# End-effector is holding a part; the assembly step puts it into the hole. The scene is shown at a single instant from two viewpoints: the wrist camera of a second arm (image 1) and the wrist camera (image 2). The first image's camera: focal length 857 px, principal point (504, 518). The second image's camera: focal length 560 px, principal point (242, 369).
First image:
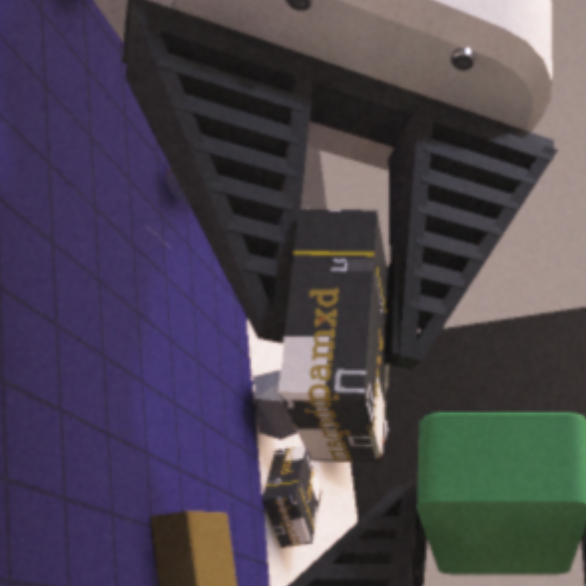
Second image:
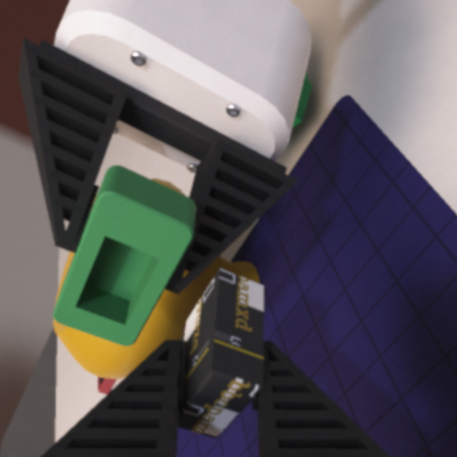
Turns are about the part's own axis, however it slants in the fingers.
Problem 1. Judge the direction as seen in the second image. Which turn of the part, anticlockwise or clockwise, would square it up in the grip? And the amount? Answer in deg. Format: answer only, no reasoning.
25° anticlockwise
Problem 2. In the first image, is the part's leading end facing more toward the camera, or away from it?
Toward
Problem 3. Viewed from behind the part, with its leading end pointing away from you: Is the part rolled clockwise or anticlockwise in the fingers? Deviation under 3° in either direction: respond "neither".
Clockwise
